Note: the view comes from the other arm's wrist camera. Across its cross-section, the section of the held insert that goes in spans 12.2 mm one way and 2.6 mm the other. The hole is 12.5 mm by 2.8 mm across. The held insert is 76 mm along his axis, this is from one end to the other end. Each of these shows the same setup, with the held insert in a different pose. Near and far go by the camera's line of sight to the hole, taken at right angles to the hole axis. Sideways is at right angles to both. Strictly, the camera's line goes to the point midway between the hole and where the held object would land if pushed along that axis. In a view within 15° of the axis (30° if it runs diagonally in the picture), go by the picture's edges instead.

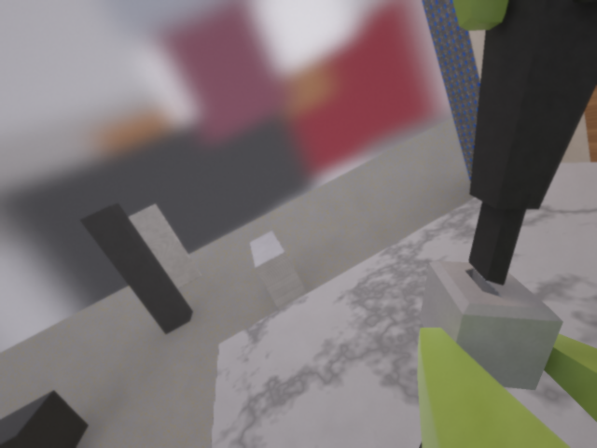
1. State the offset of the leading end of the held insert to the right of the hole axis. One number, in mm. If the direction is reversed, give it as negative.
0
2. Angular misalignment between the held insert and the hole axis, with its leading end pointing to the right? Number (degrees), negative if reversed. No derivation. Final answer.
0
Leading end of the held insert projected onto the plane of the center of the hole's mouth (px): (480, 280)
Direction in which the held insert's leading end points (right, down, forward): [0.02, 0.94, 0.35]

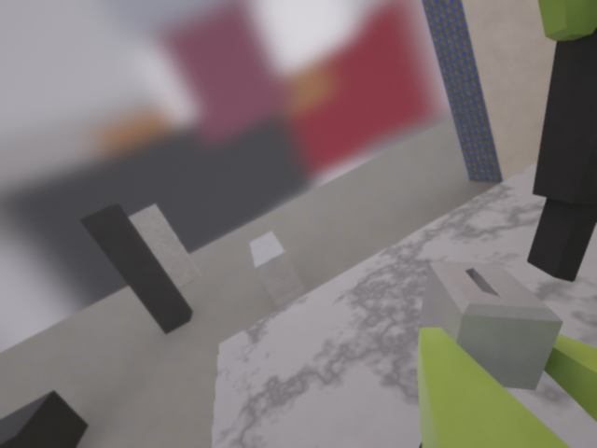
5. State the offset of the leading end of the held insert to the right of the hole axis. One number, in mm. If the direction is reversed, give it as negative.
11
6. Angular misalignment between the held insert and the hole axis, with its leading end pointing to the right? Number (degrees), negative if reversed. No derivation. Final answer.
0
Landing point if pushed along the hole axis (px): (542, 277)
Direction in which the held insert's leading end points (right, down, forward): [-0.05, 0.96, 0.28]

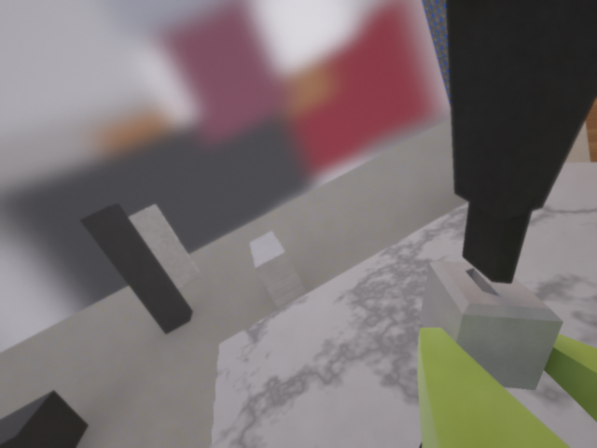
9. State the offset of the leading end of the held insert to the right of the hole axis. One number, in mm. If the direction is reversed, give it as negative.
0
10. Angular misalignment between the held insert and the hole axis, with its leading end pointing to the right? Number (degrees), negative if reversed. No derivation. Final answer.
2
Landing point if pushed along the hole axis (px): (476, 289)
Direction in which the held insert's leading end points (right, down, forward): [0.23, 0.82, 0.53]

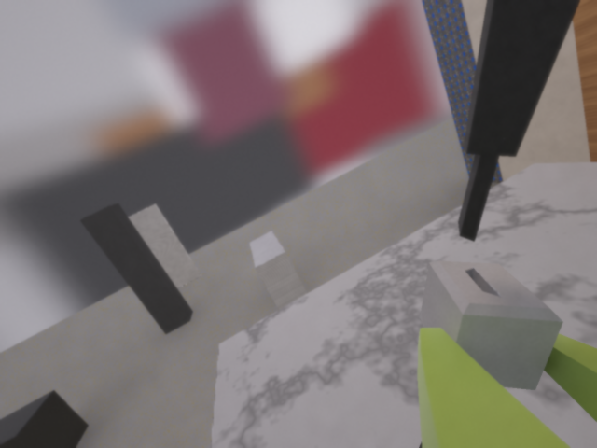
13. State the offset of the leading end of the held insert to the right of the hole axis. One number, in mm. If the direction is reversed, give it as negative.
-5
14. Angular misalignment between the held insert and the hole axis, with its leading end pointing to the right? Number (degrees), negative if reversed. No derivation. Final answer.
-2
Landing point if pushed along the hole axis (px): (454, 280)
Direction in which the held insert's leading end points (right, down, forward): [-0.01, 0.92, 0.38]

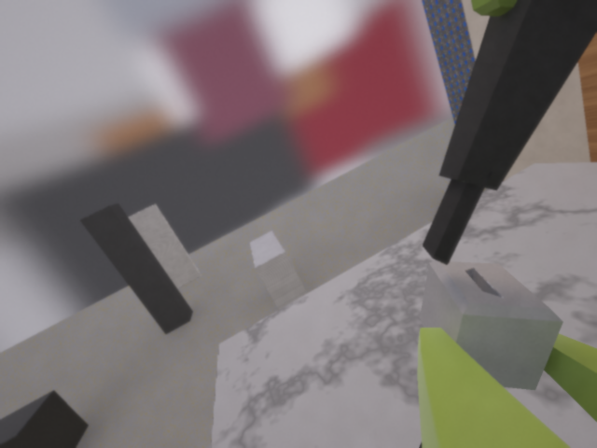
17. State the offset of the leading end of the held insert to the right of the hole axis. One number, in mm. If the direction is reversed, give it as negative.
-10
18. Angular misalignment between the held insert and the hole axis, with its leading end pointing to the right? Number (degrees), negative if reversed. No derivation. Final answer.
-12
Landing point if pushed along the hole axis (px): (427, 280)
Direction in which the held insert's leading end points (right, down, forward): [-0.26, 0.92, 0.28]

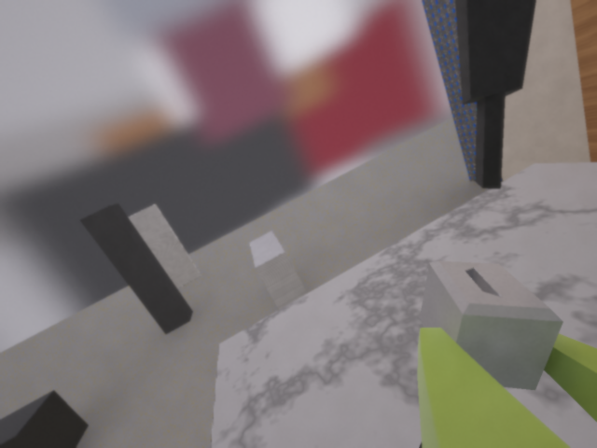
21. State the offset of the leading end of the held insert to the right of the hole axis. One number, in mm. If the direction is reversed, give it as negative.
-3
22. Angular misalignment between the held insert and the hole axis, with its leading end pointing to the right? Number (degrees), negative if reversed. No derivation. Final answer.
9
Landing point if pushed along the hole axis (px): (464, 279)
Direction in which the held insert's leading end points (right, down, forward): [0.15, 0.96, 0.25]

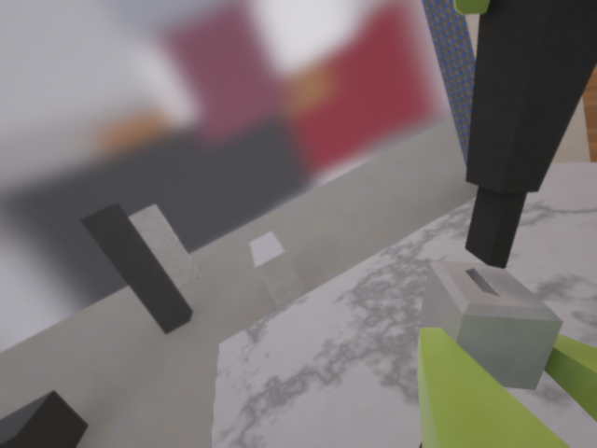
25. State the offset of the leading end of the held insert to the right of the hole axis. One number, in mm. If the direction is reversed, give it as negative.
-1
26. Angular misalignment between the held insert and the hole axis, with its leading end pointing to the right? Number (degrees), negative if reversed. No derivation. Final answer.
0
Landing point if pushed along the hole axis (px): (476, 275)
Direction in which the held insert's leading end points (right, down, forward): [0.02, 0.94, 0.35]

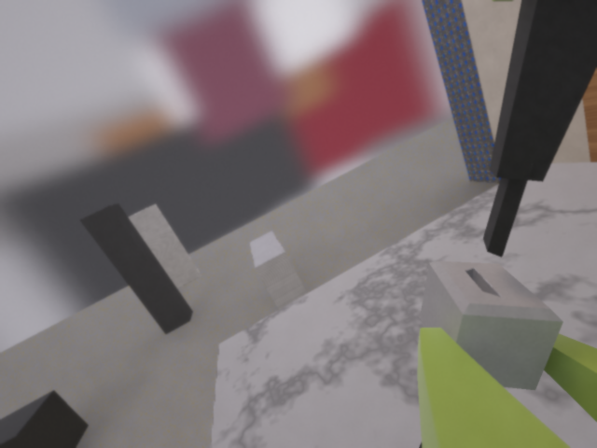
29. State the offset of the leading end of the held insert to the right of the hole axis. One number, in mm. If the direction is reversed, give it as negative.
0
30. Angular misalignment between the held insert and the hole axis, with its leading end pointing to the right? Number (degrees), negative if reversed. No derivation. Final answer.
-2
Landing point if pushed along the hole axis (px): (484, 273)
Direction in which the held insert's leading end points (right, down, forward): [-0.02, 0.93, 0.35]
